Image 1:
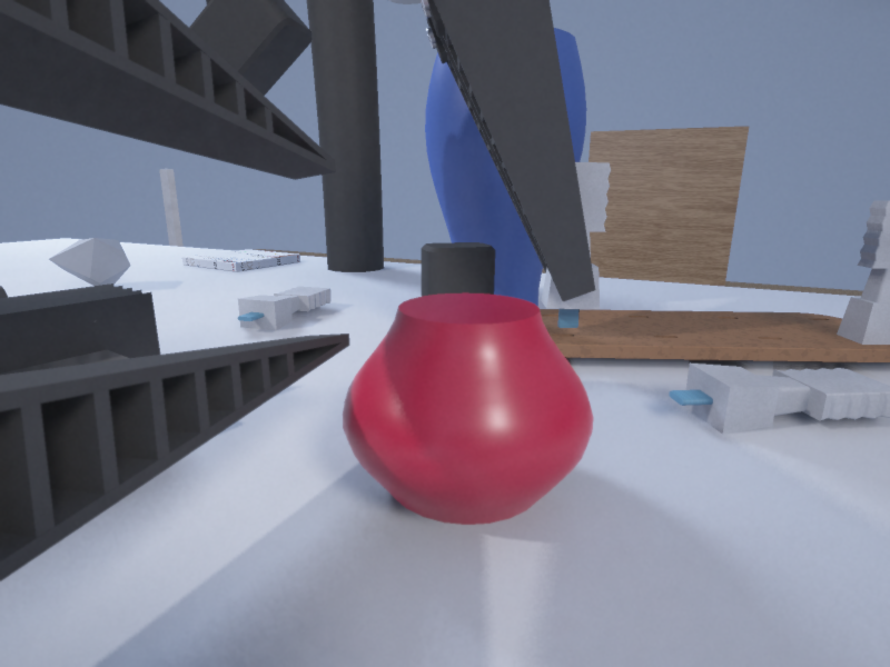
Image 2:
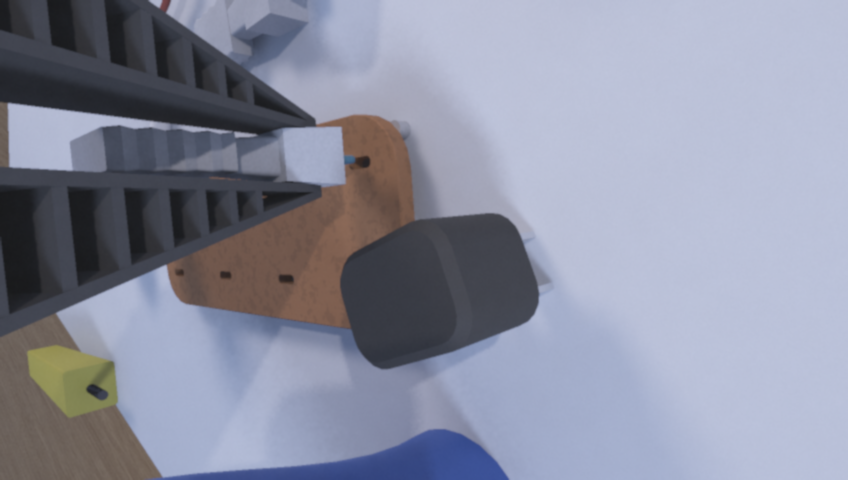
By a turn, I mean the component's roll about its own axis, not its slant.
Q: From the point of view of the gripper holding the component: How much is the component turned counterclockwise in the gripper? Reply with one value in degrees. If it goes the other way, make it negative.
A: 0.0
